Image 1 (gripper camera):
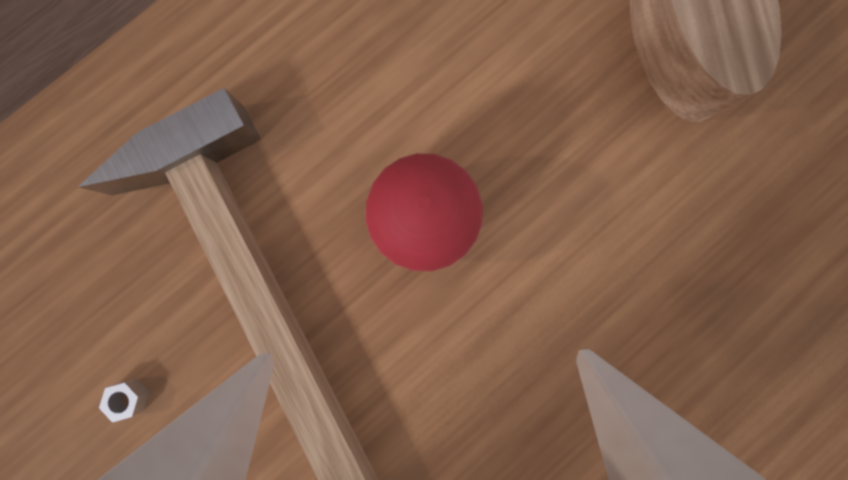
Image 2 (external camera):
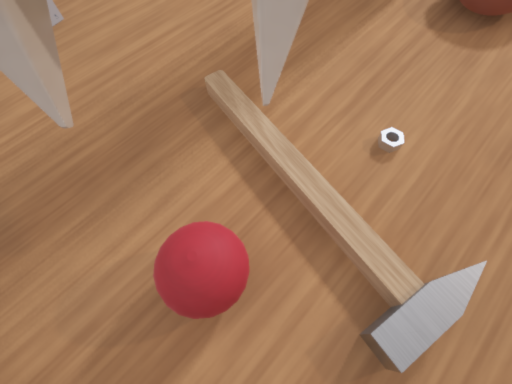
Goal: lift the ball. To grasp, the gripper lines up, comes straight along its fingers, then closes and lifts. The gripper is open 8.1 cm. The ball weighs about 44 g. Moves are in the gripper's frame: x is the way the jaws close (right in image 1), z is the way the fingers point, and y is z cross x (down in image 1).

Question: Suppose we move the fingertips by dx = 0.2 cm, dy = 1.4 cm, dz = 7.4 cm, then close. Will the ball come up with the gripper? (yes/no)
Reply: yes

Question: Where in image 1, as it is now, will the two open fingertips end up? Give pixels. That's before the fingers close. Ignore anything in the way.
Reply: (334, 238) and (520, 236)
